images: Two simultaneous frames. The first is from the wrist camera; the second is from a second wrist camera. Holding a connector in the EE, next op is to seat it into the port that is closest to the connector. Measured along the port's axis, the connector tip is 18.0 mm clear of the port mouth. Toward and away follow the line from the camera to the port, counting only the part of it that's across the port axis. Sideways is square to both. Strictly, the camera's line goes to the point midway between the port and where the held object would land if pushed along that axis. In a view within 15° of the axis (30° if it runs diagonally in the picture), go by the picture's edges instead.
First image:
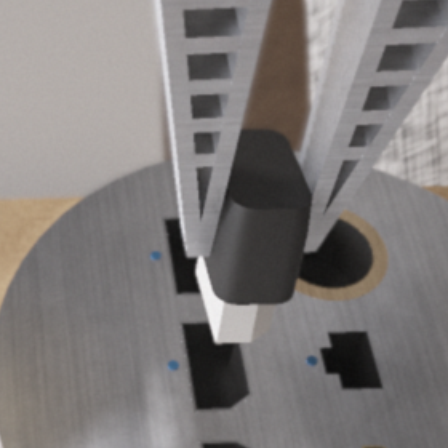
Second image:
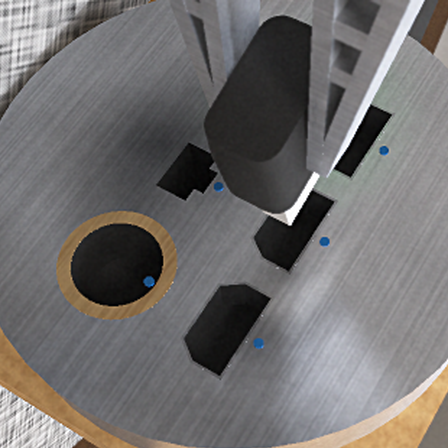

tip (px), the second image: x=292, y=172
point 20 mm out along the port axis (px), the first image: x=235, y=299
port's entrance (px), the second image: x=290, y=224
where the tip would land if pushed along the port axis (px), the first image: x=216, y=365
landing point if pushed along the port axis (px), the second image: x=291, y=224
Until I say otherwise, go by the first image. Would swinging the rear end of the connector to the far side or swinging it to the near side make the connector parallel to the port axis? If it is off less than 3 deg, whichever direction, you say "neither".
near side
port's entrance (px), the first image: x=216, y=364
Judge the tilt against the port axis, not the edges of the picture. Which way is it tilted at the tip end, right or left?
right
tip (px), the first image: x=233, y=306
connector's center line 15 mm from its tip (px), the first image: x=246, y=236
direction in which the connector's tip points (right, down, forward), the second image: [0.14, 0.18, 0.97]
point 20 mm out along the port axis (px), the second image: x=292, y=166
